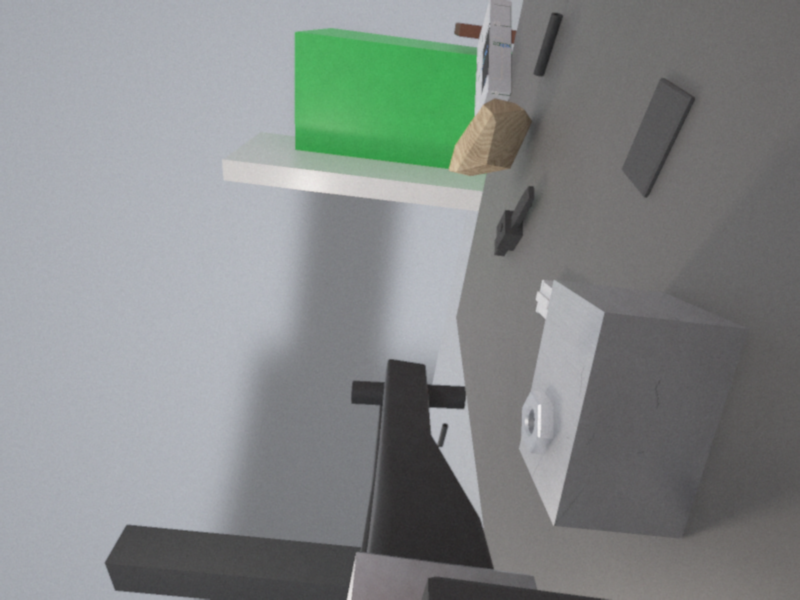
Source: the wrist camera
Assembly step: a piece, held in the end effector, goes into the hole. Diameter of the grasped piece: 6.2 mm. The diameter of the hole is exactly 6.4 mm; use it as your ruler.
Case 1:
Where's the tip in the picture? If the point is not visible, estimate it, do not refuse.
[464, 397]

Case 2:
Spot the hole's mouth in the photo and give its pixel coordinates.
[529, 421]

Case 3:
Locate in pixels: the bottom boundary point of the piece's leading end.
[463, 409]

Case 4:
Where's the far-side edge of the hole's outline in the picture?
[525, 420]

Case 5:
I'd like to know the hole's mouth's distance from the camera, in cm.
12.8 cm

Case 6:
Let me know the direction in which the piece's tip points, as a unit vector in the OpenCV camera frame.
[1.00, 0.05, 0.01]

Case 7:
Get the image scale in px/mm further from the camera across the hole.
1.3

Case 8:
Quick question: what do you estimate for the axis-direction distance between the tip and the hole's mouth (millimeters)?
16.4

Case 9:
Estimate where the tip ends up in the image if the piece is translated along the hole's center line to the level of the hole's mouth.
[524, 404]

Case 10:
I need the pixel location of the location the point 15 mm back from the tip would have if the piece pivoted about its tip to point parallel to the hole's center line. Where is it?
[408, 391]

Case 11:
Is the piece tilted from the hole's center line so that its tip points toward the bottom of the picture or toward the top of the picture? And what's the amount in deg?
3.3° up

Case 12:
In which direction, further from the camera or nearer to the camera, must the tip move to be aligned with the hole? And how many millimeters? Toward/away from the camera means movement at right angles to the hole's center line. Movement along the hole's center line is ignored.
4.7 mm nearer

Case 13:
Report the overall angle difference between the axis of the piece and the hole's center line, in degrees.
3.8
